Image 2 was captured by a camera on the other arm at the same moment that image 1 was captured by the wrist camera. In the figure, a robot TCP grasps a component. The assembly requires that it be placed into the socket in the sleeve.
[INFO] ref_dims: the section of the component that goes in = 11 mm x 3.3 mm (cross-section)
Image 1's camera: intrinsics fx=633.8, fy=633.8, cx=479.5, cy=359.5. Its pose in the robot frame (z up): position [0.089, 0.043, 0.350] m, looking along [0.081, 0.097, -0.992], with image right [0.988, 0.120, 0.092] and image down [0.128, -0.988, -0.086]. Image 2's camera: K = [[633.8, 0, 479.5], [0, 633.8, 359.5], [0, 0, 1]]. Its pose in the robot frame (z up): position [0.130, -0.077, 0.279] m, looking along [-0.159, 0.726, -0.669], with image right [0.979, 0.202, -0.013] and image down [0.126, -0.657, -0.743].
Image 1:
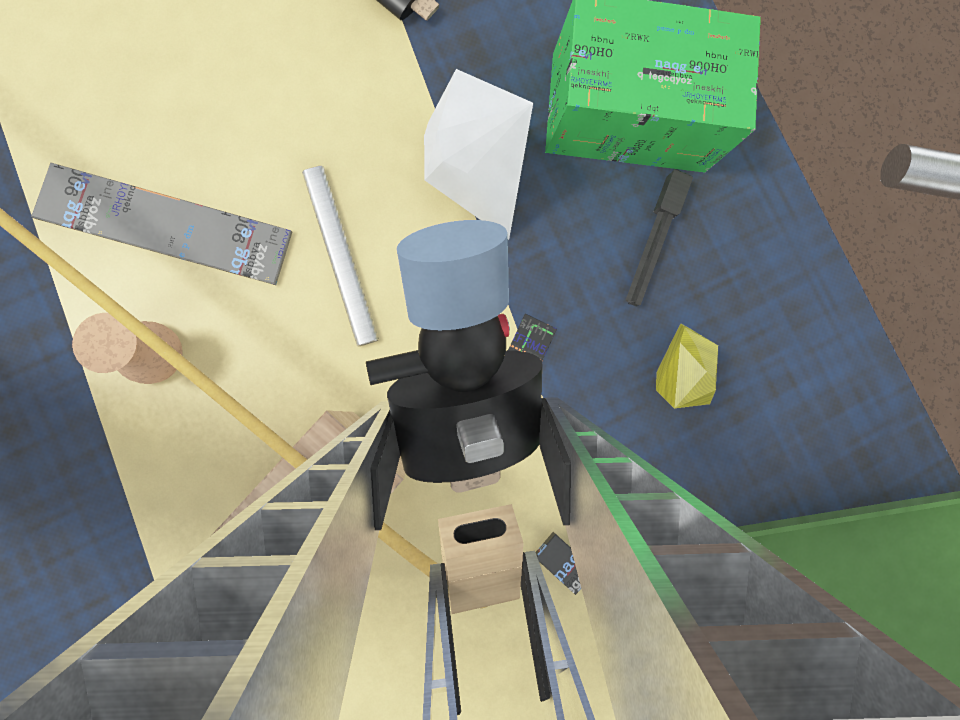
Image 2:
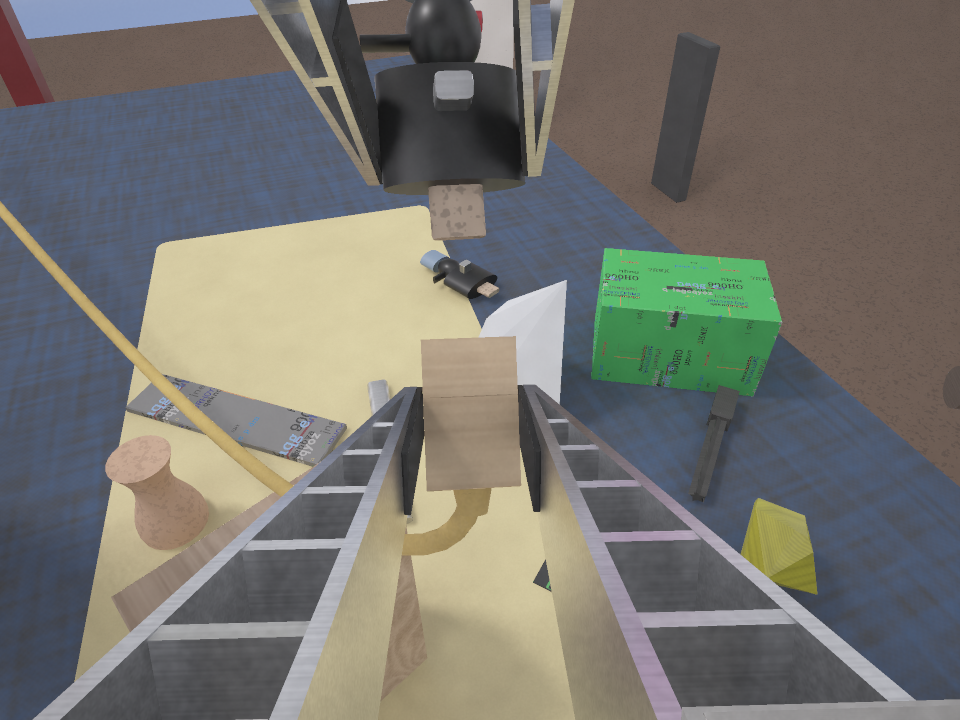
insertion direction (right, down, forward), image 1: [0.01, 0.72, 0.70]
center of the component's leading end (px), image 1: [475, 482]
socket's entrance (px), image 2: [466, 338]
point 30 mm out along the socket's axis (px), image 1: [478, 453]
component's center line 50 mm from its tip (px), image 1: [458, 303]
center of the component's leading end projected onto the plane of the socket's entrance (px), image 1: [477, 531]
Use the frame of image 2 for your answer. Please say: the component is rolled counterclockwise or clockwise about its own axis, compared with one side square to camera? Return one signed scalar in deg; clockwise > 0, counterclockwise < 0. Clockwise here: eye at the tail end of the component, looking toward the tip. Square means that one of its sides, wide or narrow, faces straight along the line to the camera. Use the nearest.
-6.4
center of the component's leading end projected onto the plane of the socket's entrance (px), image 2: [463, 338]
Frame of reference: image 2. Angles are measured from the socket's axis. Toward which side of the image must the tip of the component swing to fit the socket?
Left
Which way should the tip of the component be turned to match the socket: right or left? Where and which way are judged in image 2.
Left
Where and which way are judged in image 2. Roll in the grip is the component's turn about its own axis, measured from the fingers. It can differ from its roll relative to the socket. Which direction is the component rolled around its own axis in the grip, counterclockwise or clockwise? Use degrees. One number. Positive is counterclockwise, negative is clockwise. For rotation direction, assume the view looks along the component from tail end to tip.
13.4
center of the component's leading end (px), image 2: [459, 238]
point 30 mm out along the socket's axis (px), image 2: [460, 189]
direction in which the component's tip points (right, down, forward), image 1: [0.05, 0.71, 0.70]
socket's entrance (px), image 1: [480, 530]
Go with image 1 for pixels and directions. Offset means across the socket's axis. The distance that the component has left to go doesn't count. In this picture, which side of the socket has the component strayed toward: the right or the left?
It has strayed toward the left.
